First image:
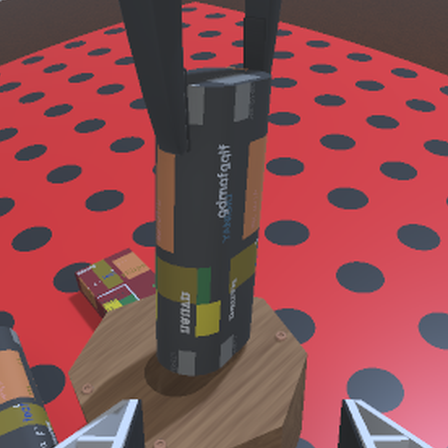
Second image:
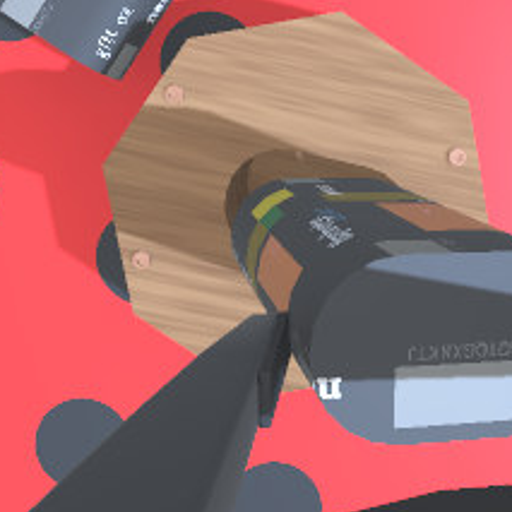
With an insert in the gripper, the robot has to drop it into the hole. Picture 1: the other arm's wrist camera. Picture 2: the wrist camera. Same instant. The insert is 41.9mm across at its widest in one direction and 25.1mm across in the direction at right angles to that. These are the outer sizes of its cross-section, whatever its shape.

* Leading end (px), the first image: (204, 343)
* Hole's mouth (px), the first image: (194, 356)
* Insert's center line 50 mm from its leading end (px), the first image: (209, 214)
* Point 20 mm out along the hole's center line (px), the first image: (189, 317)
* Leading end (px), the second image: (326, 234)
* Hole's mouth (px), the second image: (317, 213)
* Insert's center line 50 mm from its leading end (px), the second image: (382, 279)
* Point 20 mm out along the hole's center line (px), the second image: (312, 228)
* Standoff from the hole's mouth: 7 mm
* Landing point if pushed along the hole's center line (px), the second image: (328, 229)
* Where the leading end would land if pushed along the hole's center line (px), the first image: (206, 355)

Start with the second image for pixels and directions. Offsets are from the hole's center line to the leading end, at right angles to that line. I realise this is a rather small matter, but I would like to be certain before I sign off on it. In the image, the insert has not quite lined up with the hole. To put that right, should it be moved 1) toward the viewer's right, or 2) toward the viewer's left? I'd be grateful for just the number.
2

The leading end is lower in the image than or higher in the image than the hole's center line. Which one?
Lower

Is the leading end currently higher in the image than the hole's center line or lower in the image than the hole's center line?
Lower

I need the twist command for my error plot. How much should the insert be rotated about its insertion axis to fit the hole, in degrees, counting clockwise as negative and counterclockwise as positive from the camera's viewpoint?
-11.6°

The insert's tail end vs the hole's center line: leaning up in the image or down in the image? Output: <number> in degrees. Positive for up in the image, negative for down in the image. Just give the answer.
0.9
